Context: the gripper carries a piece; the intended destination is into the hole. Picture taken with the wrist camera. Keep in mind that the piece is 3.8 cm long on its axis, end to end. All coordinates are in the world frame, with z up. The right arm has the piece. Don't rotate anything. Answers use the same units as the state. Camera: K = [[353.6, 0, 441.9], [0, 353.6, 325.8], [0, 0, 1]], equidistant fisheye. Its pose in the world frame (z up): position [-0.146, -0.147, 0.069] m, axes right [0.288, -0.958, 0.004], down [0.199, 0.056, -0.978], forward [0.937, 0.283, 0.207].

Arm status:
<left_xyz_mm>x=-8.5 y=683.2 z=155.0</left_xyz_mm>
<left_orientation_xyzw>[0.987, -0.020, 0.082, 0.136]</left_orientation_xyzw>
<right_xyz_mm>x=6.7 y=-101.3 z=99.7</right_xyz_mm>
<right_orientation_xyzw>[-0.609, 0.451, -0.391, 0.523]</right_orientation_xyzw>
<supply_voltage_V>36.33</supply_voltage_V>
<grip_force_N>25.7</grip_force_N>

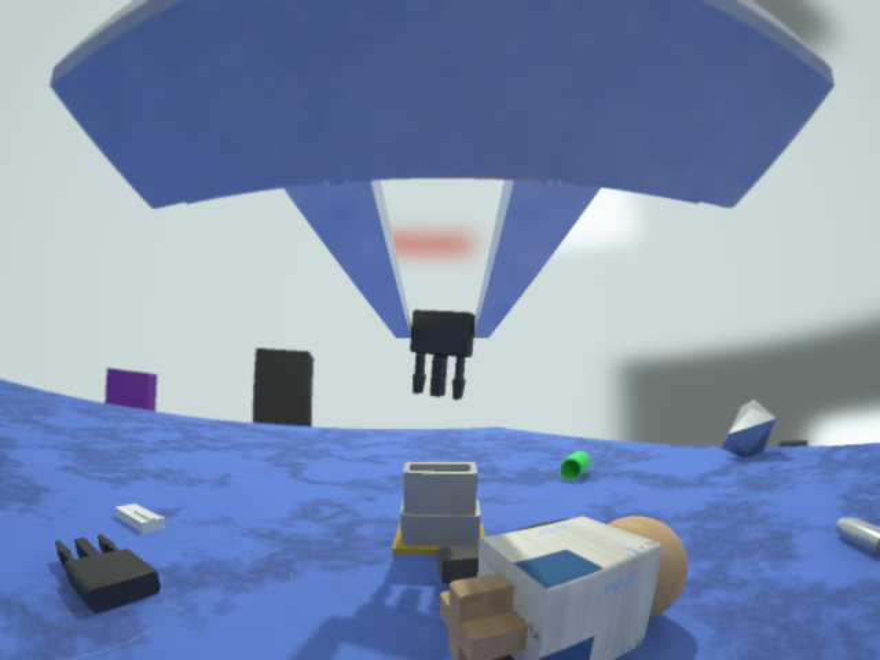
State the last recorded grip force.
25.7 N

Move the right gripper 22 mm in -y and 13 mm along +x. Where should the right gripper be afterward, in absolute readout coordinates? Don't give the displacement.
x=19.7 y=-123.3 z=99.7
